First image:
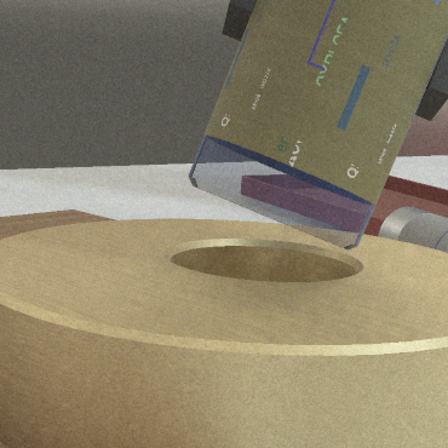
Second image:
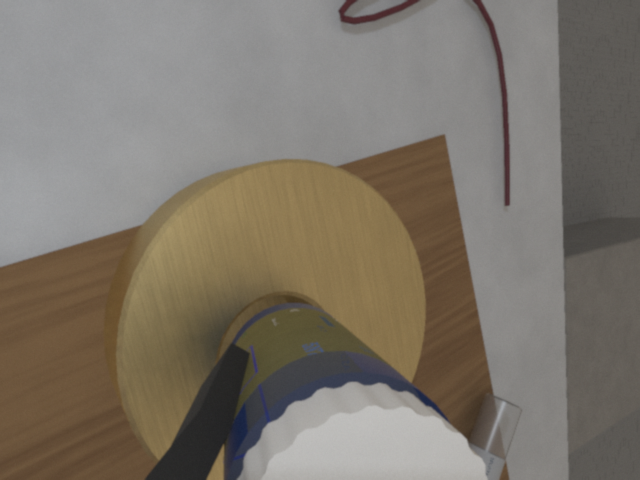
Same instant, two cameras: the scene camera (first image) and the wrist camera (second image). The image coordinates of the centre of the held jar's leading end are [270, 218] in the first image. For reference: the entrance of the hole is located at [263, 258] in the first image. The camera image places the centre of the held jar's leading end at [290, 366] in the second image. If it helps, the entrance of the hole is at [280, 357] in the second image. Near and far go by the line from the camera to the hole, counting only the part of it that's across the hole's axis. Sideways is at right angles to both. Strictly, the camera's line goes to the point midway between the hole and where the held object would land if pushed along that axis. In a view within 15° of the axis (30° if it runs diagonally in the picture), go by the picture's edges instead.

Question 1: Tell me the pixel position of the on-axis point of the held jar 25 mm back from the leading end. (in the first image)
[306, 129]
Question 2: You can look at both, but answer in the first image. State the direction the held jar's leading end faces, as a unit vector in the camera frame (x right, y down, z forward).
[-0.37, 0.90, 0.20]
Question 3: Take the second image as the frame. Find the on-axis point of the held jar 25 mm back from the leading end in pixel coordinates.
[301, 388]
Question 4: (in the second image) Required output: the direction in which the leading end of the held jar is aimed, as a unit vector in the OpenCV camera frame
[-0.20, -0.02, 0.98]
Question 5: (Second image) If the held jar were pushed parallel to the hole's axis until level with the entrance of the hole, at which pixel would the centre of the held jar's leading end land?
[277, 358]
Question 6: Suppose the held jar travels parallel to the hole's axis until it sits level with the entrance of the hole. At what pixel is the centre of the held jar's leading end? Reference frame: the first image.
[267, 258]
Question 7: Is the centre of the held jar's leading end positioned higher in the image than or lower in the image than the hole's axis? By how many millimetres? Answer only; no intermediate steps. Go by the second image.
0.6 mm lower
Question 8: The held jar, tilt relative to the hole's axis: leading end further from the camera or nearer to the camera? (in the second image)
Further
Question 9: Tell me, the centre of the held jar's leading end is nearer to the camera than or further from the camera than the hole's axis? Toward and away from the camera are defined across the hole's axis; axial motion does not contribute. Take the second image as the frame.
Nearer
